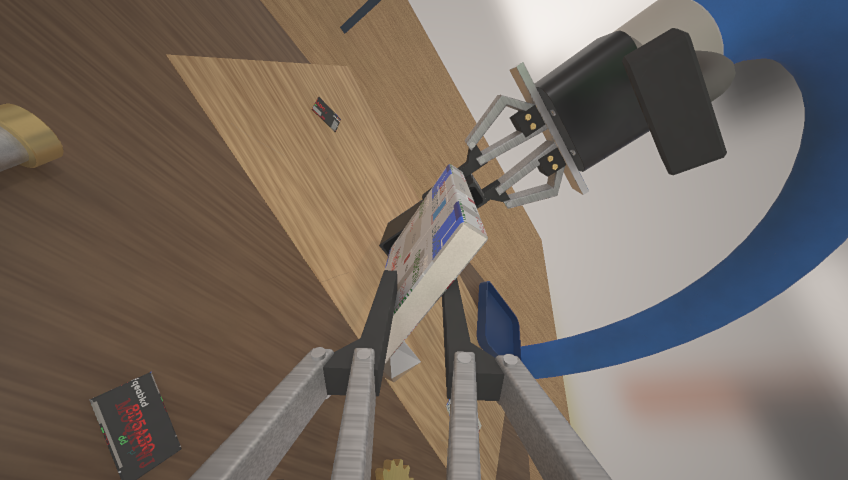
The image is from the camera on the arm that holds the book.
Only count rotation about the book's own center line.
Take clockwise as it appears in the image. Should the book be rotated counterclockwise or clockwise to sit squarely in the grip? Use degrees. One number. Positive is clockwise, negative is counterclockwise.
-31.5
